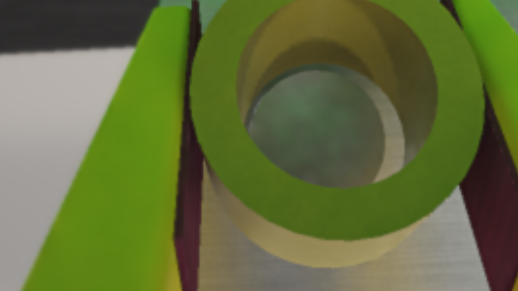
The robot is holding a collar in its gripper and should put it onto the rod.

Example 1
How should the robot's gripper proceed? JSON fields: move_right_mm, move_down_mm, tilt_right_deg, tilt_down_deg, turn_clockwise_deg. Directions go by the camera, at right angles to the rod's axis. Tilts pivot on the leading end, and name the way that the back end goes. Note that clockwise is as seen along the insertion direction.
{"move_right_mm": -0.1, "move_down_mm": 0.3, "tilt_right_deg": 1, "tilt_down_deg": 18, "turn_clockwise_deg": 0}
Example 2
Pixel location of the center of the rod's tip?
[317, 139]
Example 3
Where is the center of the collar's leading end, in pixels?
[323, 139]
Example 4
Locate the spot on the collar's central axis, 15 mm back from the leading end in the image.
[333, 97]
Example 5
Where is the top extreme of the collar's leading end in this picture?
[318, 31]
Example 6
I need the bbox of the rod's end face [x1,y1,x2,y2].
[249, 70, 385, 211]
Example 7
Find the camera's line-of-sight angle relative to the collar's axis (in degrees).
16 deg
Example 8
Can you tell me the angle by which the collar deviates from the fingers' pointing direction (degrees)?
67 deg
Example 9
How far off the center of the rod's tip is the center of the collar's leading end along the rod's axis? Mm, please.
Can't tell exactly from nearly end-on: roughly 0 to 11 mm. A side view would help.
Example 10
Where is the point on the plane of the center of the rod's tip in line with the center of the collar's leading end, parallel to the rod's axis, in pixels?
[318, 137]
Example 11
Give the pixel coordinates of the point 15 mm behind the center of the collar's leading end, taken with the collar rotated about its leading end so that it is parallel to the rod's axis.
[338, 147]
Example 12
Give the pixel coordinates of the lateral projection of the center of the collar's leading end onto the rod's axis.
[321, 142]
